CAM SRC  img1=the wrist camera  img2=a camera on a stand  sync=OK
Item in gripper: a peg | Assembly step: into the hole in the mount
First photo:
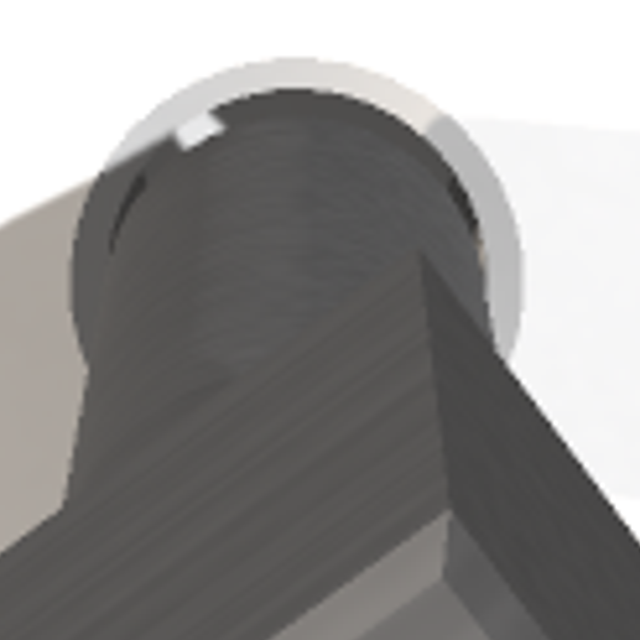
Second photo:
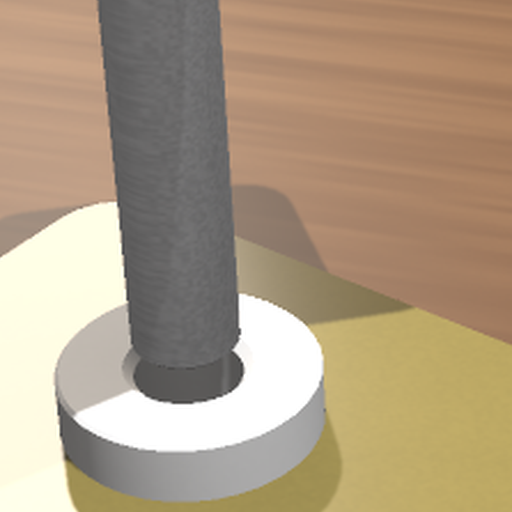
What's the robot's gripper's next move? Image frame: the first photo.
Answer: It's lined up and straight, so guide it straight in.
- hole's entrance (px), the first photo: [296, 284]
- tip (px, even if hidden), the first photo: [294, 303]
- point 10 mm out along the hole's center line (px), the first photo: [296, 356]
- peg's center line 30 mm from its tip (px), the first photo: [294, 565]
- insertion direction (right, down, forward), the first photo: [0.00, -0.28, 0.96]
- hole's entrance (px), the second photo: [188, 363]
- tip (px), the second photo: [186, 339]
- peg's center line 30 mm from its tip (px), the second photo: [162, 51]
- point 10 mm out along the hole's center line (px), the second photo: [180, 274]
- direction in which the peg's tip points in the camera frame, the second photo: [0.05, 0.84, 0.55]
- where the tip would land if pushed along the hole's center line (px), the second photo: [187, 363]
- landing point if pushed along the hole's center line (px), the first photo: [294, 285]
